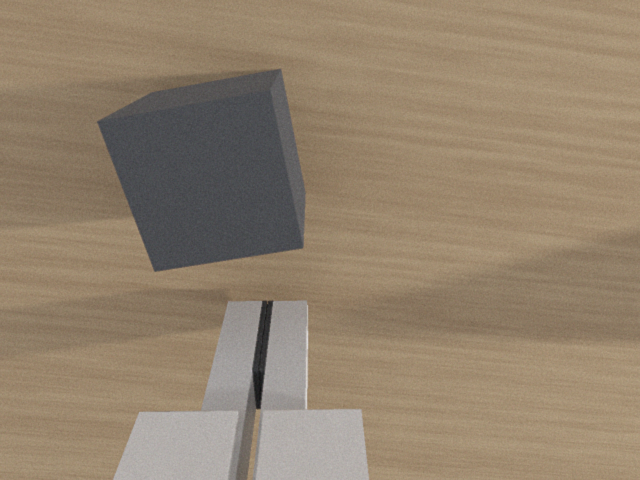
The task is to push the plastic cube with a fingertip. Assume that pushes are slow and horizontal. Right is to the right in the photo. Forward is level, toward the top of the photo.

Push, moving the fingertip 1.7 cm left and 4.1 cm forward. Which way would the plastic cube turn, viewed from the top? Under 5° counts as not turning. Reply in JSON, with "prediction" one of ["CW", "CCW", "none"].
{"prediction": "CW"}

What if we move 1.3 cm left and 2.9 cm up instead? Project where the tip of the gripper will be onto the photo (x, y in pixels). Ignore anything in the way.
[199, 396]

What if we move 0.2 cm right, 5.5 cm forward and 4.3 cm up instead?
[239, 184]

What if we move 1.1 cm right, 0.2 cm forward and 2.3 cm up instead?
[306, 373]
